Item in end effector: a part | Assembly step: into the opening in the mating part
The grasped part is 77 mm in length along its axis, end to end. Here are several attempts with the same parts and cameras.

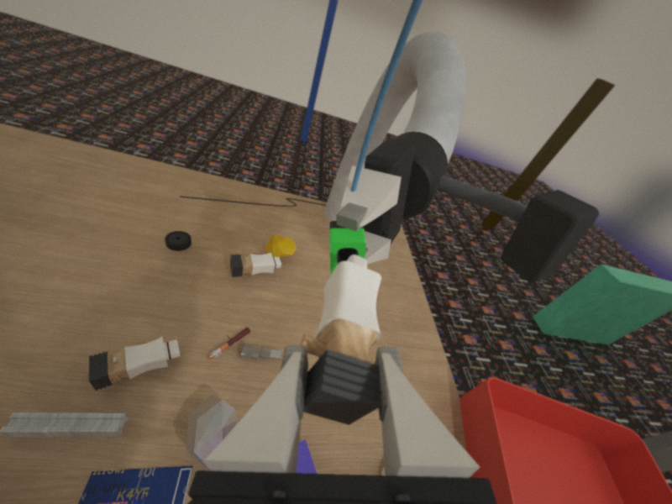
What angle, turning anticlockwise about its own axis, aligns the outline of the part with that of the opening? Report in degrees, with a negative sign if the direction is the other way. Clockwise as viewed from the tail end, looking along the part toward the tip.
23
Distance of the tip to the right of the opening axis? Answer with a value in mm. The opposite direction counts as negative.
3
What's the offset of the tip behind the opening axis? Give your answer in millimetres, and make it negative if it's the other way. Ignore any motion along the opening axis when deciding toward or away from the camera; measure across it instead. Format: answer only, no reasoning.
-10
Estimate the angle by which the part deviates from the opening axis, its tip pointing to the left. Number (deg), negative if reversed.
-8
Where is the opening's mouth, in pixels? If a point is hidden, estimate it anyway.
[347, 260]
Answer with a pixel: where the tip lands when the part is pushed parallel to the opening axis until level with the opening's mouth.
[352, 248]
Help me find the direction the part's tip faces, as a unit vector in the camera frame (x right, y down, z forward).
[0.13, -0.67, 0.74]

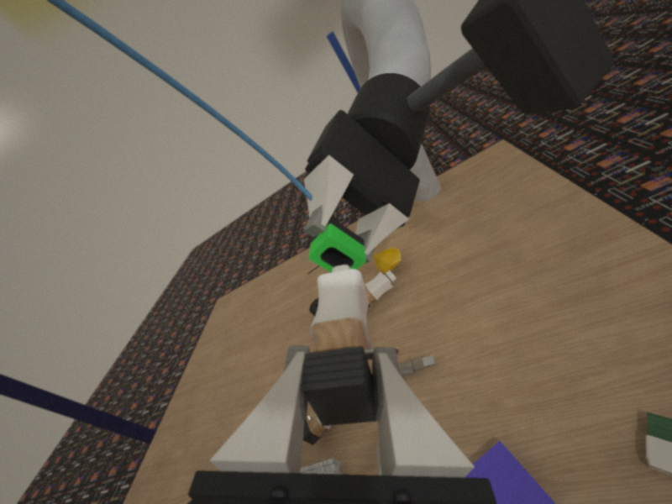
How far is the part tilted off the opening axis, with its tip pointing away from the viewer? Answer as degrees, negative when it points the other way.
5
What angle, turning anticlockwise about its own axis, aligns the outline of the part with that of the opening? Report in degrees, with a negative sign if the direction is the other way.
36
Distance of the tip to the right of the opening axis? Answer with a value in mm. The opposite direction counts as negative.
4
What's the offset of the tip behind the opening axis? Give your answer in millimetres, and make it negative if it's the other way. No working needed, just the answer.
2
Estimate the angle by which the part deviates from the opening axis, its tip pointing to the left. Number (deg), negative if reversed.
-1
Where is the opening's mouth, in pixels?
[337, 259]
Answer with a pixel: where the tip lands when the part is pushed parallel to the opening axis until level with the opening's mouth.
[343, 262]
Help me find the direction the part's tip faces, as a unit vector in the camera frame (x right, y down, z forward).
[0.04, -0.55, 0.84]

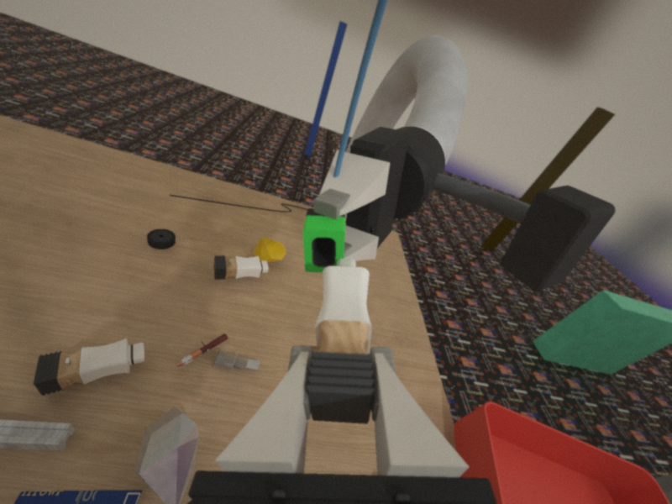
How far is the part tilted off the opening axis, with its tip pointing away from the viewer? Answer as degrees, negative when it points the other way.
0
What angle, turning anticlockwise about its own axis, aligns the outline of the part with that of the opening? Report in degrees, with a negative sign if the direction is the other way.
-2
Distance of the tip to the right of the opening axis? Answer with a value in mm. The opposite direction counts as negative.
13
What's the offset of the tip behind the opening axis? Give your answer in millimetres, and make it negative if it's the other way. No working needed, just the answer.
12
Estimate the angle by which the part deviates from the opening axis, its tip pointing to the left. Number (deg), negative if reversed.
-2
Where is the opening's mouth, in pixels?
[323, 252]
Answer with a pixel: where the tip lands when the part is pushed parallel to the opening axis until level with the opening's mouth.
[346, 269]
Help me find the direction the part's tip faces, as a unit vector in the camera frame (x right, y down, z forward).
[0.06, -0.63, 0.78]

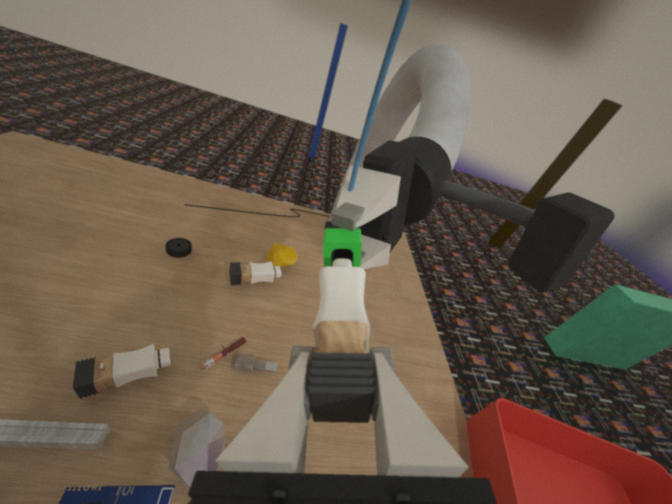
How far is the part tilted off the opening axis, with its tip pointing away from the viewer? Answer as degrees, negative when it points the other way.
0
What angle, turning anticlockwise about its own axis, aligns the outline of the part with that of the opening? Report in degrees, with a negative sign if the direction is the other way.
0
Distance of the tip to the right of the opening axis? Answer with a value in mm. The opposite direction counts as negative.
0
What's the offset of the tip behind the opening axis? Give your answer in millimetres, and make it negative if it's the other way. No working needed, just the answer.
0
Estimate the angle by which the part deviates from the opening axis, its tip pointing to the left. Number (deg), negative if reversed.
0
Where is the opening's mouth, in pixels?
[342, 262]
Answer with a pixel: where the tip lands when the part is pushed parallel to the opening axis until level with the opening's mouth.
[342, 262]
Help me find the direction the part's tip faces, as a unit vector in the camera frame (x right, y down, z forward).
[0.02, -0.62, 0.78]
